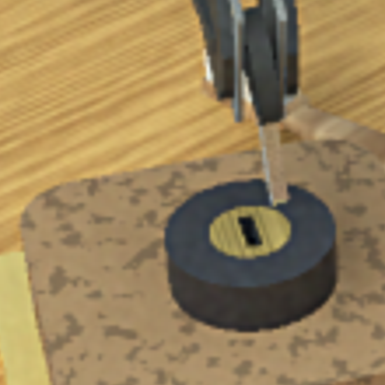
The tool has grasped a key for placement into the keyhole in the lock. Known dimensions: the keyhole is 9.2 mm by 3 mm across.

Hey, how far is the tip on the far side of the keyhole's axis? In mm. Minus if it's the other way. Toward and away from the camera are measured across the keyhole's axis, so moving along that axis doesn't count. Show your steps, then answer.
Tip at (278, 198), keyhole at (250, 231)
Gap along the axis ≈ 11.1 mm
Pushed straight in, it lands at (281, 246)
Its miss has a component of 17.6 px to the near side
Scale that way ≈ 3.42 px/mm
Offset = 17.6 / 3.42 = 5.1 mm
Answer: -5.1
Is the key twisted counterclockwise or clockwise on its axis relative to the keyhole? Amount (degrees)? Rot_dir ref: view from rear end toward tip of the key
3° clockwise
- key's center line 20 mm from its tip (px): (264, 107)
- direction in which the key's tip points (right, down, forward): [0.06, 0.76, 0.65]
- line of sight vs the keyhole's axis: 51°
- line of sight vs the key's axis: 53°
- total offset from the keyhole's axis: 7.6 mm
